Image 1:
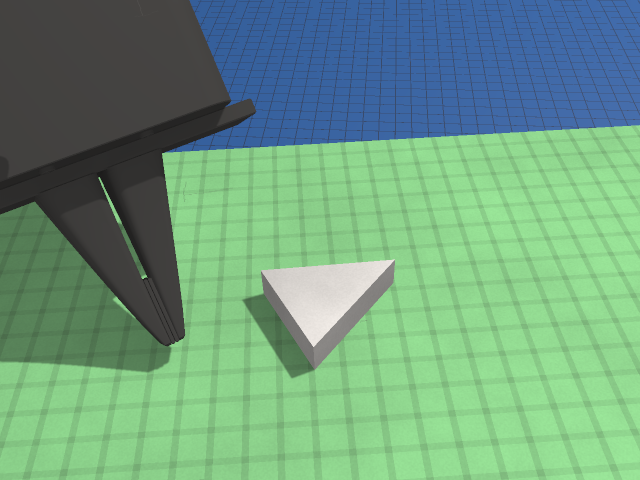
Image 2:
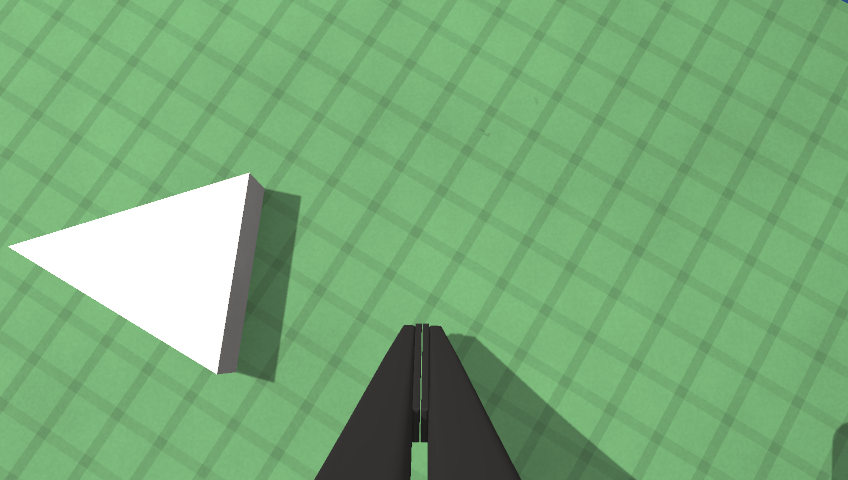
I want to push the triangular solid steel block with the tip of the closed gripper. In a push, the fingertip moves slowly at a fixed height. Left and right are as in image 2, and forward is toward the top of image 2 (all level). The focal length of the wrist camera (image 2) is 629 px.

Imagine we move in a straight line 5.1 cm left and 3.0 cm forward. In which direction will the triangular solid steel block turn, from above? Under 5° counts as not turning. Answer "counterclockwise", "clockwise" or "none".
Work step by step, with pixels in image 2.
The push goes from (422, 338) to (198, 205).
In image 2, it goes mostly left.
The center of mass is at (170, 266).
The push's line passes above the center of mass.
Pushing left, above the center of mass, turns it counterclockwise.
Answer: counterclockwise
